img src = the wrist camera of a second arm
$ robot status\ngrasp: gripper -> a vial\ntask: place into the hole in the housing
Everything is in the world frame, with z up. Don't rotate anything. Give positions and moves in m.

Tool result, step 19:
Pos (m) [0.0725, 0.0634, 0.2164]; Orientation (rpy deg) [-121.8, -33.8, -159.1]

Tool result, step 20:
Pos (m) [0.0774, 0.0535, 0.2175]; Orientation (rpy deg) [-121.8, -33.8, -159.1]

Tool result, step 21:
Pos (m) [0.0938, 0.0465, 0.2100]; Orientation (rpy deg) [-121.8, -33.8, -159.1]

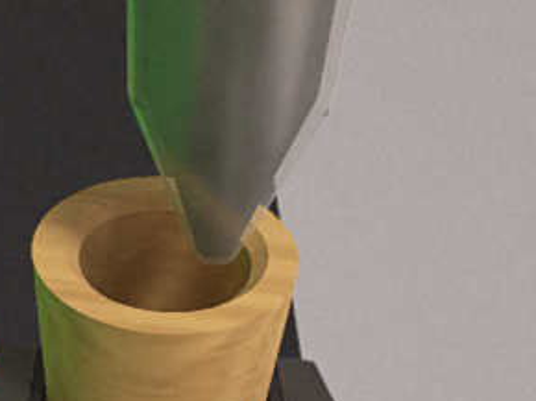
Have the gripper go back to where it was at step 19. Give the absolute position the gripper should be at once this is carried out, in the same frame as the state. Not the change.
[0.0725, 0.0634, 0.2164]
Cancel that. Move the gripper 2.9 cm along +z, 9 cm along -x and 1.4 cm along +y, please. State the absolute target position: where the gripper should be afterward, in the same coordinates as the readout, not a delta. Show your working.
Now at [0.0938, 0.0465, 0.2100]
Move by [-0.0900, 0.0140, 0.0290]
x: 0.0938 - 0.0900 = 0.0038
y: 0.0465 + 0.0140 = 0.0605
z: 0.2100 + 0.0290 = 0.2390
Answer: [0.0038, 0.0605, 0.2390]
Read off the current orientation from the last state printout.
[-121.8, -33.8, -159.1]
